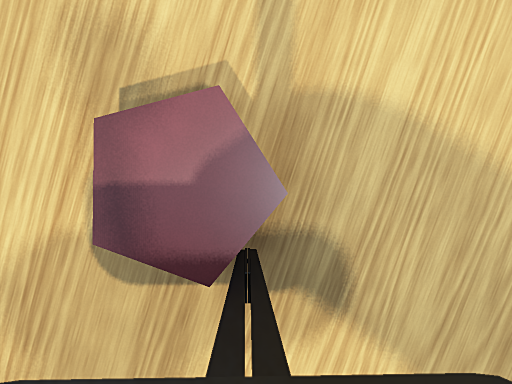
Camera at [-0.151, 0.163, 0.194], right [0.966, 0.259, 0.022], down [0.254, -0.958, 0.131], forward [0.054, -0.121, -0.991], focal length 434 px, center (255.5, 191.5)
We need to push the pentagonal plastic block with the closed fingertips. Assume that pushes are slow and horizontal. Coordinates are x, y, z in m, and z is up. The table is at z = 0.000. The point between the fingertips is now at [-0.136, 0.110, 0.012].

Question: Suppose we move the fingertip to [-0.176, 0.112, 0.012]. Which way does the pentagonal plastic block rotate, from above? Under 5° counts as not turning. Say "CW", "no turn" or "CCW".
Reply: CW
